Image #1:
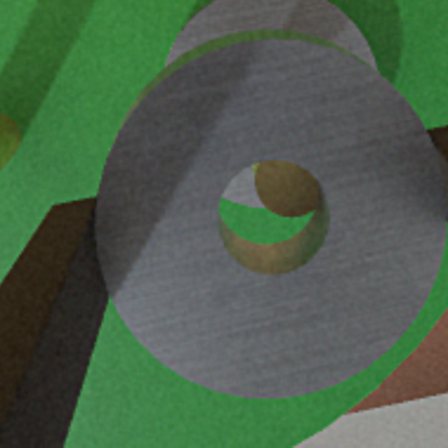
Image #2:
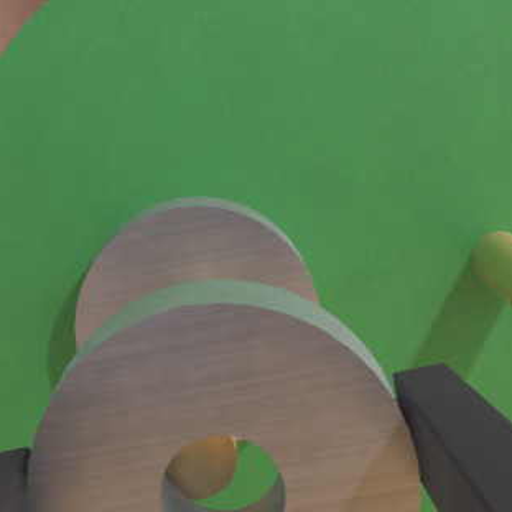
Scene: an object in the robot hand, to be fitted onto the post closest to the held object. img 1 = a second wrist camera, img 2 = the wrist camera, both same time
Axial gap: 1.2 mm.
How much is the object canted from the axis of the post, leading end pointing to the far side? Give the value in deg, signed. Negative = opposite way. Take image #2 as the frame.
-1
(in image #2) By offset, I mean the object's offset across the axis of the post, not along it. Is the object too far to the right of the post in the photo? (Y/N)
Y
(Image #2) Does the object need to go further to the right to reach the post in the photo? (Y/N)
N
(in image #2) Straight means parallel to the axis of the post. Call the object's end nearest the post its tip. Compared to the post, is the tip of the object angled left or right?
Right.
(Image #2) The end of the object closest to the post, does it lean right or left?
It leans right.
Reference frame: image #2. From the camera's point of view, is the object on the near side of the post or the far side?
The near side.
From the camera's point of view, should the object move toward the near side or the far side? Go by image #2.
Toward the far side.
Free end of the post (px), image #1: (292, 179)
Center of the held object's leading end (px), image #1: (267, 191)
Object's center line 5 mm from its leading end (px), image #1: (270, 204)
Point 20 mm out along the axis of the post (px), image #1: (307, 239)
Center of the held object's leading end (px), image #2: (223, 455)
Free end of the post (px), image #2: (195, 459)
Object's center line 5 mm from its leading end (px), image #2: (223, 476)
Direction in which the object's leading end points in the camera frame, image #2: [0.03, -0.08, 1.00]
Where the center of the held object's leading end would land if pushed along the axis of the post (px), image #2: (223, 450)
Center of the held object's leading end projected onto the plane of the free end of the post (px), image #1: (266, 188)
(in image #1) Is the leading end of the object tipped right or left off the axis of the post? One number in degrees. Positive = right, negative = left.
-2
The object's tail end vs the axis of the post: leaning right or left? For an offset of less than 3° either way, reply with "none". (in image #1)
none
